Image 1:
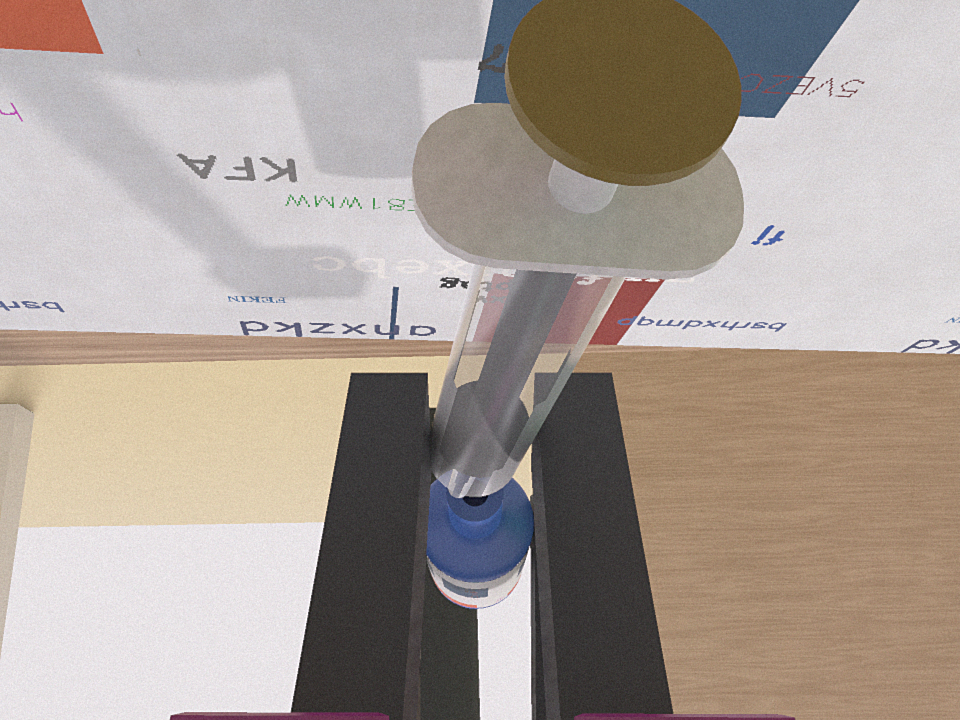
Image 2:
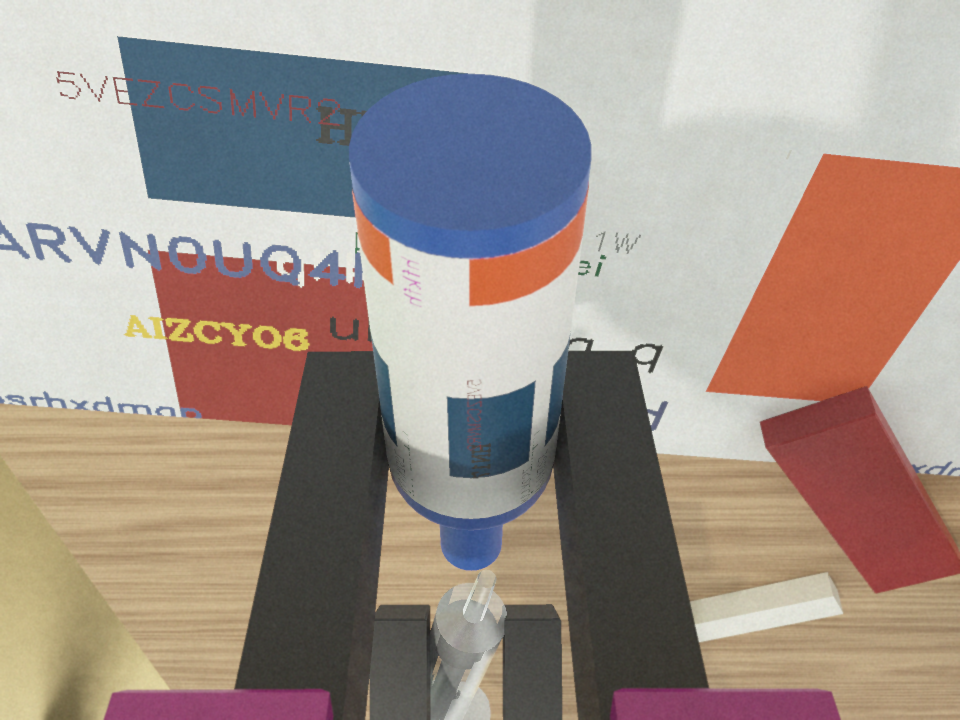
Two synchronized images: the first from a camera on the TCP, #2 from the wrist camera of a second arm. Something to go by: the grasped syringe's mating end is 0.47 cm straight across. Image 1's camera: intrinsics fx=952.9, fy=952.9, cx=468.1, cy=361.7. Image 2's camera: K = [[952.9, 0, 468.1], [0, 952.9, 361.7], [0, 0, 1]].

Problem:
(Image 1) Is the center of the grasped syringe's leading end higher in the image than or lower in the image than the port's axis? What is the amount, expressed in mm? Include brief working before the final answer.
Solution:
Tip at [458, 488], port at [474, 492]
Gap along the axis ≈ 11.8 mm
Pushed straight in, it lands at [459, 501]
Its miss has a component of 8.3 px down in the image
Scale that way ≈ 4.99 px/mm
Offset = 8.3 / 4.99 = 1.7 mm
Final answer: 1.7 mm lower
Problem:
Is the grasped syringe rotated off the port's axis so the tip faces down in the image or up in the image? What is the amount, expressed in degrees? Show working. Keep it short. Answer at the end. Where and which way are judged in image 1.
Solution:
Tip at [458, 488]
50 mm back along its center line: [499, 387]
If it were straight, that would be at [450, 407]
The difference has a component of 21.8 px up in the image
At about 6.92 px/mm, that's 21.8 / 6.92 = 3.2 mm
Its back end leans asin(3.2 / 50) = 4° that way, so its tip points down in the image
Final answer: 4 deg down
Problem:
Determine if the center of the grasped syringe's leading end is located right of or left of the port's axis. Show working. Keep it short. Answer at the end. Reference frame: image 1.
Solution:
Tip at [458, 488], port at [474, 492]
Gap along the axis ≈ 11.8 mm
Pushed straight in, it lands at [459, 501]
Its miss has a component of 15.3 px left
Scale that way ≈ 5.05 px/mm
Offset = 15.3 / 5.05 = 3.0 mm
Final answer: Left
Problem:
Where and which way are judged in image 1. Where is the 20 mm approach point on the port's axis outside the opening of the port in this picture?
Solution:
[474, 468]
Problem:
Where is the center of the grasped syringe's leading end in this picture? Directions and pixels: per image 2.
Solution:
[486, 578]
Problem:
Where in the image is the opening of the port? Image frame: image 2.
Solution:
[471, 542]
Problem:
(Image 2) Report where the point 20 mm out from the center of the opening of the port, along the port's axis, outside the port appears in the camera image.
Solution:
[471, 588]
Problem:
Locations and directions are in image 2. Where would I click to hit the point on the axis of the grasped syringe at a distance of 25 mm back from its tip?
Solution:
[469, 622]
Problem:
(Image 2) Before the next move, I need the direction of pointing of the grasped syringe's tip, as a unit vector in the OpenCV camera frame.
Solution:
[0.13, -0.56, -0.82]
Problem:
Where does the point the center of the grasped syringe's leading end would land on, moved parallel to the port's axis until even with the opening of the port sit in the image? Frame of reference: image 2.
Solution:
[487, 550]
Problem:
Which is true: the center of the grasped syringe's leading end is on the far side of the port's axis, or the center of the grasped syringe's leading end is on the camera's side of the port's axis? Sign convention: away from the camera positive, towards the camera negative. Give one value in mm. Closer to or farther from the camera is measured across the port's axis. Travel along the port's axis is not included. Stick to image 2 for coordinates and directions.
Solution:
-1.6
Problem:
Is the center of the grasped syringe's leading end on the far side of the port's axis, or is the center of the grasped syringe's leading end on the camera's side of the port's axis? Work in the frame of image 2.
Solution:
Camera's side
